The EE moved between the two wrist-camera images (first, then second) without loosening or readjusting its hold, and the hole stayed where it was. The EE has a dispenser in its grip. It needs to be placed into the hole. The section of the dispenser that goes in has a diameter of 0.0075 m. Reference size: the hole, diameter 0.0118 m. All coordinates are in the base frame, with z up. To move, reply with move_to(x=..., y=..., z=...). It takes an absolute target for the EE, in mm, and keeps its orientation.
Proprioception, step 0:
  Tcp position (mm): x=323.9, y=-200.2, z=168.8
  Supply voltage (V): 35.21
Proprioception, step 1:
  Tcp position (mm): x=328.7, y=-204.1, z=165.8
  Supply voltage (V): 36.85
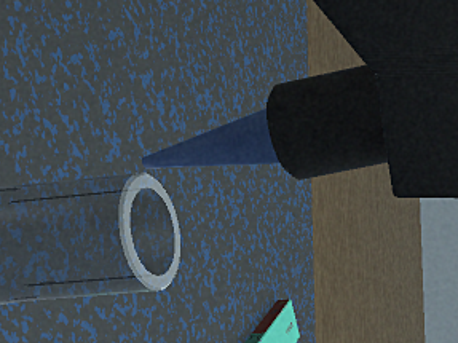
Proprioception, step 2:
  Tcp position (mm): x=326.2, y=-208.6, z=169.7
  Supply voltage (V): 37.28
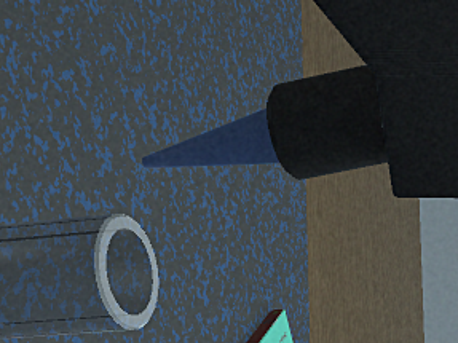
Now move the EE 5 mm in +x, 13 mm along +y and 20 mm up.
move_to(x=331.2, y=-195.6, z=189.7)

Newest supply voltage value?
37.28 V
